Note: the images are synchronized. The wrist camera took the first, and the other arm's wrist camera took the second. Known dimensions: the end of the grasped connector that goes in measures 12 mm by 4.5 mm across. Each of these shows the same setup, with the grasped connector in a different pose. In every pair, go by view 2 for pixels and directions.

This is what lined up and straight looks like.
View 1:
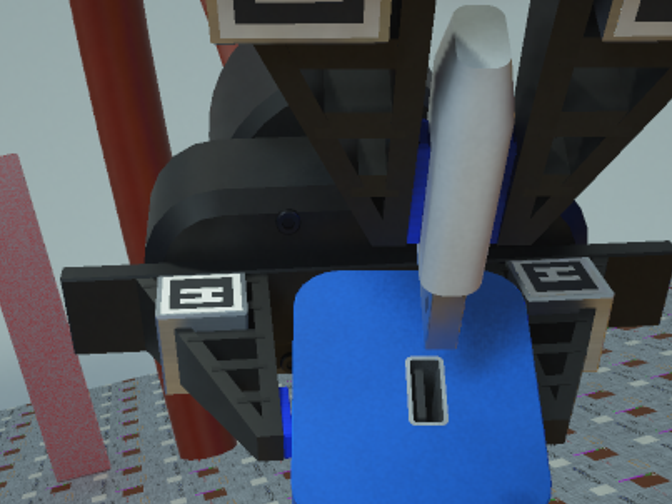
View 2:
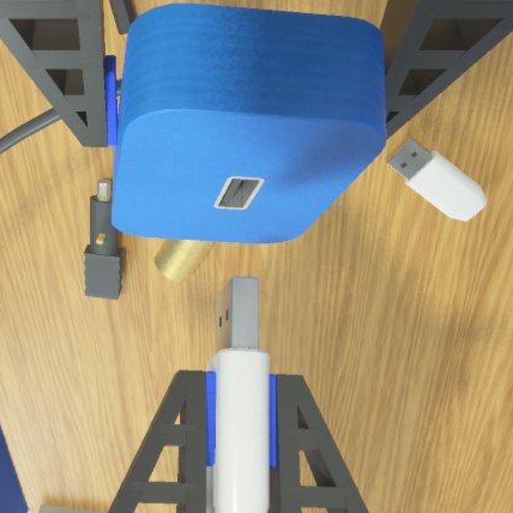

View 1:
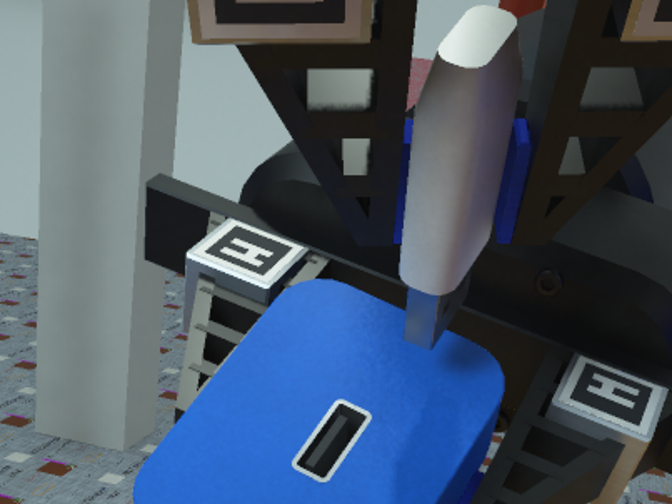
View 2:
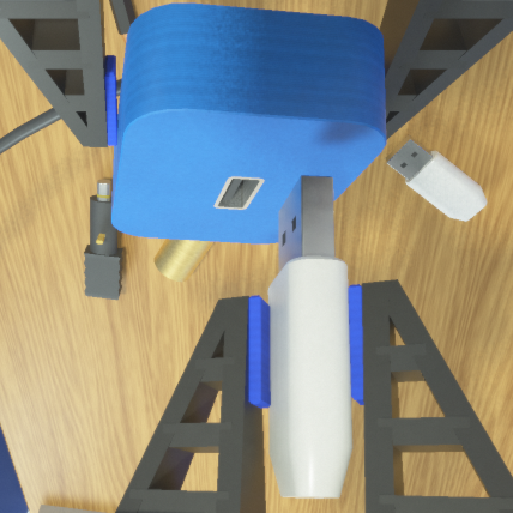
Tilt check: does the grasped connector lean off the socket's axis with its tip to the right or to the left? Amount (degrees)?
0.2 deg left
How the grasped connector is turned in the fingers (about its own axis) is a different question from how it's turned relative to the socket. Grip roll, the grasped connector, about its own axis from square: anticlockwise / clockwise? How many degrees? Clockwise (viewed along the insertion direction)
29.6 deg clockwise
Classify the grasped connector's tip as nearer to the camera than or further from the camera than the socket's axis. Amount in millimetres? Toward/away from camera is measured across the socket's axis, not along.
18.4 mm nearer
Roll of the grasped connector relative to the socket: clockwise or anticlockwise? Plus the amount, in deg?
2.1 deg anticlockwise
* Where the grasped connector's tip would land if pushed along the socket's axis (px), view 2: [303, 139]

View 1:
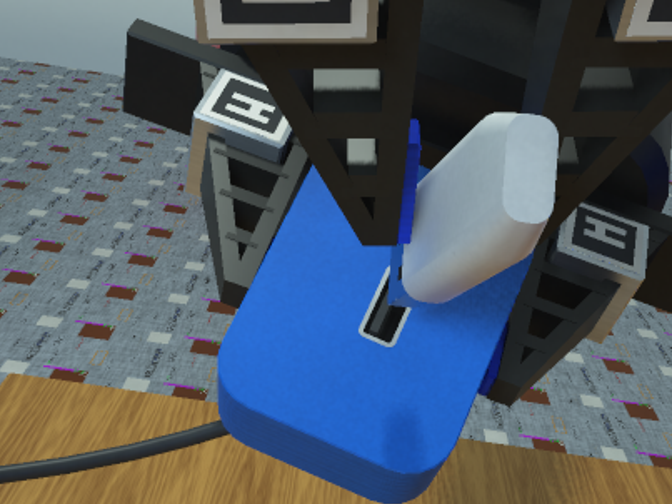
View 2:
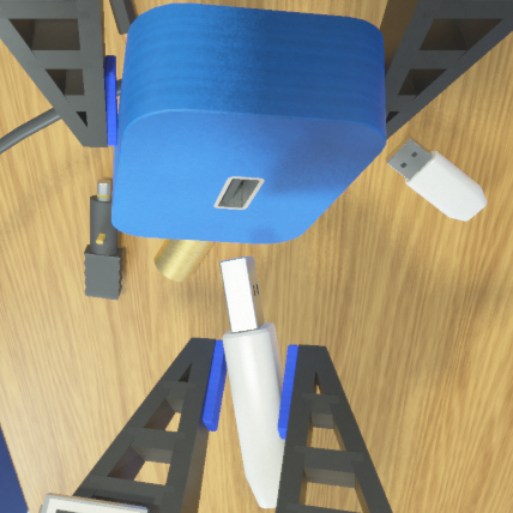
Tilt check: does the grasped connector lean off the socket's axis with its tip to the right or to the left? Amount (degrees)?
9.8 deg left
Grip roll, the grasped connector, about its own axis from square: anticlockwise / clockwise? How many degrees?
4.2 deg clockwise
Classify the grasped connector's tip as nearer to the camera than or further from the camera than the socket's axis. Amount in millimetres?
0.1 mm nearer
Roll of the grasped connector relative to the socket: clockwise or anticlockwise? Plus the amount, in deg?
22.0 deg anticlockwise
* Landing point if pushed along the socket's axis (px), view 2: [237, 193]
